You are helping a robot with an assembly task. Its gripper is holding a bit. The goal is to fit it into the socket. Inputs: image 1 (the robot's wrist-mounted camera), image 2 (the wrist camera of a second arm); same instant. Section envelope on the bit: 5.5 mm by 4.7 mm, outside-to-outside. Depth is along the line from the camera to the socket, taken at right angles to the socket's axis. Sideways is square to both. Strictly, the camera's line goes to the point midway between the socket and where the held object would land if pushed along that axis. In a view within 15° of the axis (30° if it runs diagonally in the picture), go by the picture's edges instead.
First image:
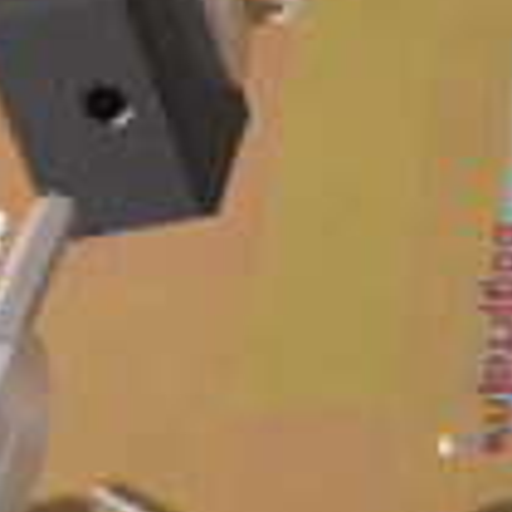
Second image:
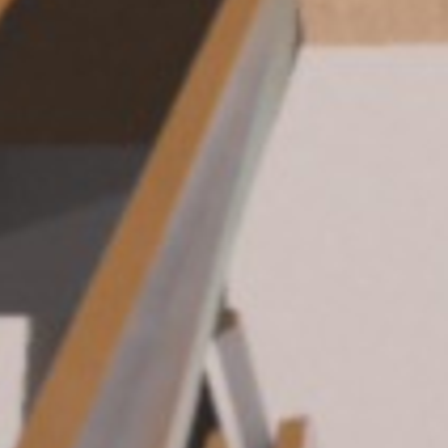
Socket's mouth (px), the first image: (105, 106)
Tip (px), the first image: (56, 209)
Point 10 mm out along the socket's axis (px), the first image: (84, 150)
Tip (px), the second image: (217, 322)
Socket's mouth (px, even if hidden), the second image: (183, 186)
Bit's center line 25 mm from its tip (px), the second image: (250, 443)
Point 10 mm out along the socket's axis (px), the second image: (196, 243)
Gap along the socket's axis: 2.34 cm
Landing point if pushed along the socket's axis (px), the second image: (188, 192)
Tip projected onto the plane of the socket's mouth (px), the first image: (110, 99)
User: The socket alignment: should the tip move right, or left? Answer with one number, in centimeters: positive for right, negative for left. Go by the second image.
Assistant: -0.04
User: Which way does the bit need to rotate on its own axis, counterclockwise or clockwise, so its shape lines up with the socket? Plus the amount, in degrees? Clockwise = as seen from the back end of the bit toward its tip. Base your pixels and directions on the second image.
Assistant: Hard to tell from this view: probably between 11° clockwise and 18° counterclockwise. A closer look or another angle would help.
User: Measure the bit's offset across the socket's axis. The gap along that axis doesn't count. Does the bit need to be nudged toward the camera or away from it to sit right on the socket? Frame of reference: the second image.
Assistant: Away from it
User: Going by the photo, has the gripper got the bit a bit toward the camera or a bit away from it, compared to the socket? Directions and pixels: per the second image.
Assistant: A bit toward the camera, 1.3 mm.
